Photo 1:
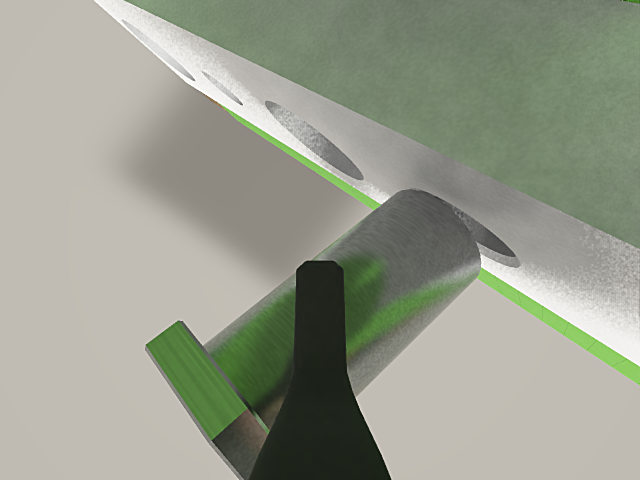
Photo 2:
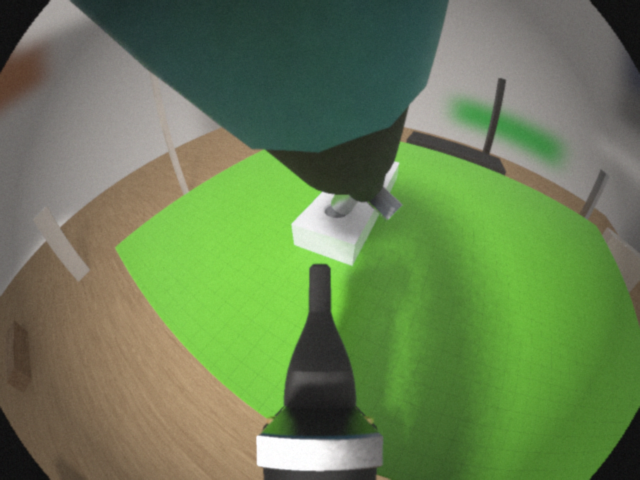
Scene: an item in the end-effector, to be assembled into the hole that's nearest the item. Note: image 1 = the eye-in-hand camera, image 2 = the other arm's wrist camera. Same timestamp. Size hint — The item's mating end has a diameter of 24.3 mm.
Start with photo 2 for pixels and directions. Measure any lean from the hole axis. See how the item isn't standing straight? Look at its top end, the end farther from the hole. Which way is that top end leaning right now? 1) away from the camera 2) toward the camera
2
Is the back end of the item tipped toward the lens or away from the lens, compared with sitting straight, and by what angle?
Toward the lens, 12°
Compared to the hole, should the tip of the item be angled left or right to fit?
Right.
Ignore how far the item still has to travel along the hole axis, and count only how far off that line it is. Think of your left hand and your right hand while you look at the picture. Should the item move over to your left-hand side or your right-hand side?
It should move over to the left-hand side.
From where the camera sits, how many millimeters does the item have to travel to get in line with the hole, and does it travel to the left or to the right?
4.9 mm, to the left
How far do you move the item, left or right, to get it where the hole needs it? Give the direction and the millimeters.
4.9 mm left
